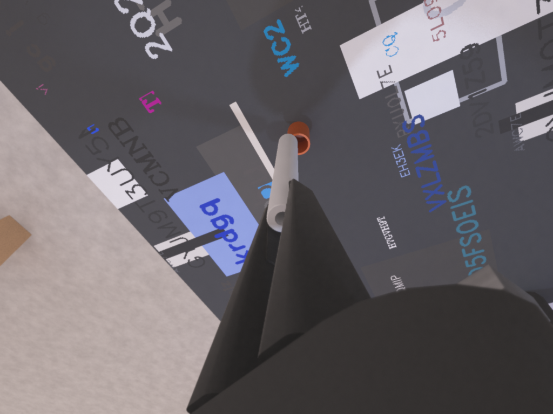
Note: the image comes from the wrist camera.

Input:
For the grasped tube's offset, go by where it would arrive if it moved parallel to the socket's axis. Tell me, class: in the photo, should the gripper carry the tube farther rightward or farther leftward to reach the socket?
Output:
It should carry it farther rightward.
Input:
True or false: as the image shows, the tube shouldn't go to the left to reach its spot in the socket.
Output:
True
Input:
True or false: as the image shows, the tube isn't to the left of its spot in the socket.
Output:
False
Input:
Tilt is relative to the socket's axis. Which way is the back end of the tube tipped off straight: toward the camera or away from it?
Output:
The back end is tipped toward the camera.
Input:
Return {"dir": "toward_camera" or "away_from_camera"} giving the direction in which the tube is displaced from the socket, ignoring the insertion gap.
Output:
{"dir": "toward_camera"}
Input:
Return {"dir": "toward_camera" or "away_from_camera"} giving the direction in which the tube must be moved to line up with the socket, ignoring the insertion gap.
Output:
{"dir": "away_from_camera"}
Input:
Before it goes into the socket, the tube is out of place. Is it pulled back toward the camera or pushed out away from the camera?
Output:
Pulled back
